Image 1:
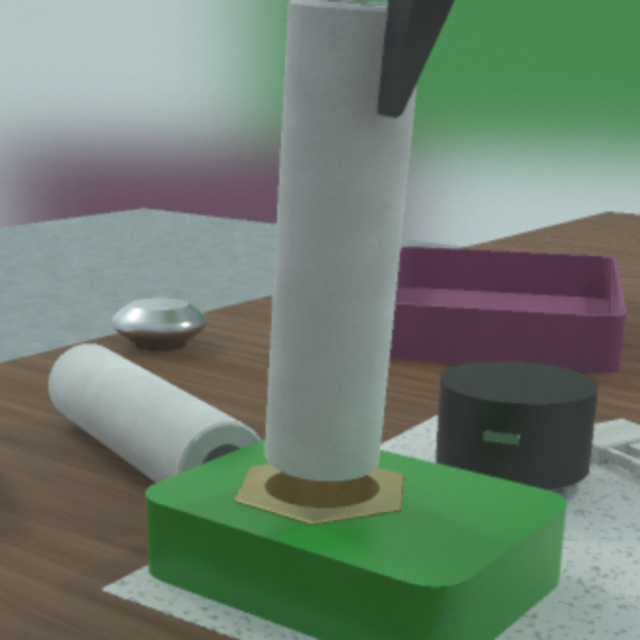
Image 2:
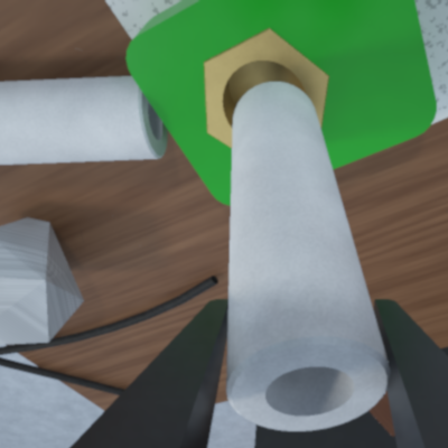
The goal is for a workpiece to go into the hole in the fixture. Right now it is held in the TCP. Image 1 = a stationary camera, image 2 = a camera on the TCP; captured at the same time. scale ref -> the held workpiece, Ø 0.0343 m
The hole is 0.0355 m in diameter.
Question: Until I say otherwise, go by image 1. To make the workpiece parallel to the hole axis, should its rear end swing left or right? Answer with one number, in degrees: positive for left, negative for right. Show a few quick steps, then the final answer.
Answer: Tip at (321, 456)
50 mm back along its center line: (334, 294)
If it were straight, that would be at (324, 290)
The difference has a component of 9.4 px right
At about 3.54 px/mm, that's 9.4 / 3.54 = 2.7 mm
Its rear end leans asin(2.7 / 50) = 3° that way, so its tip points left
Final answer: 3
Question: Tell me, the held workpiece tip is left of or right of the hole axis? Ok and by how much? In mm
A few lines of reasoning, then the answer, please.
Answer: Tip at (321, 456), hole at (322, 486)
Gap along the axis ≈ 11.7 mm
Pushed straight in, it lands at (321, 492)
Its miss has a component of 1.0 px left
Scale that way ≈ 3.27 px/mm
Offset = 1.0 / 3.27 = 0.3 mm
Final answer: 0.3 mm left
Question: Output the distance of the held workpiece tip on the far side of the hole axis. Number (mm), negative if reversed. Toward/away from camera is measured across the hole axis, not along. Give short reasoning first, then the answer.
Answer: Image 1: tip at (321, 456), hole at (322, 486)
Image 2: tip at (275, 126), hole at (265, 106)
Let g be the gap along the axis, d the offset away from image 1's camera, and s the offset to the right in image 1
s ≈ -0.3 mm
In image 1 it looks 8.9 mm out along the axis: 0.93 g + 0.36 d = 8.9
In image 2 it looks 5.1 mm across the axis (right is positive): -0.94 d + 0.35 s = 5.1
Solving: g = 11.7 mm, d = -5.5 mm
Final answer: -5.5
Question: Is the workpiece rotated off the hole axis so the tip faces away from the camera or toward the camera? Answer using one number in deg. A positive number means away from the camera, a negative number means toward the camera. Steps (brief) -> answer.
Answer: If it were straight, the workpiece would be seen about 70° from end-on
It's seen about 66° from end-on
Its rear end leans 70 - 66 = 4° toward the camera, so its tip points away from the camera
Final answer: 4
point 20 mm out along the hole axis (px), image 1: (323, 424)
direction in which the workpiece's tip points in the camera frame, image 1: [-0.07, 0.91, 0.42]
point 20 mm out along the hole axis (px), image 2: (262, 127)
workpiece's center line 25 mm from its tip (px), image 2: (279, 156)
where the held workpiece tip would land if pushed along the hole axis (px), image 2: (276, 113)
